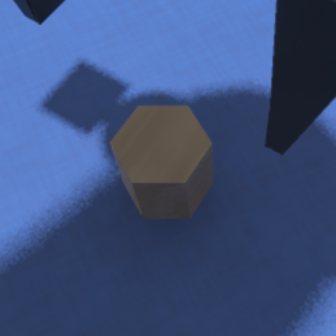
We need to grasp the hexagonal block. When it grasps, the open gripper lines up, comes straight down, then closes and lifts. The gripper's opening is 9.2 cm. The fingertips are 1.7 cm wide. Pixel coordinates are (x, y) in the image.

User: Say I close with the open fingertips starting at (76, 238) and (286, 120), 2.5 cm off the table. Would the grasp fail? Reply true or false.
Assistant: false
